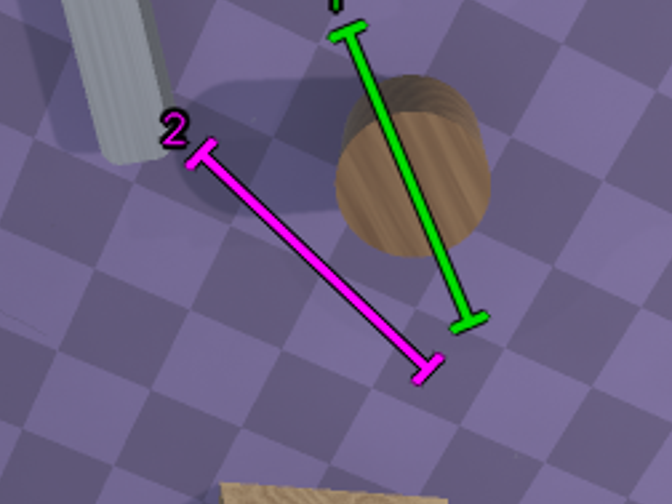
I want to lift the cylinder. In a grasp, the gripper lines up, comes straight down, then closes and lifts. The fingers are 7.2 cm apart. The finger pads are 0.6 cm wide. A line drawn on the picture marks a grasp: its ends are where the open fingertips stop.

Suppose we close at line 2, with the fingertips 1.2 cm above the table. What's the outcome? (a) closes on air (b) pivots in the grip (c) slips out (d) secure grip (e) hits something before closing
a
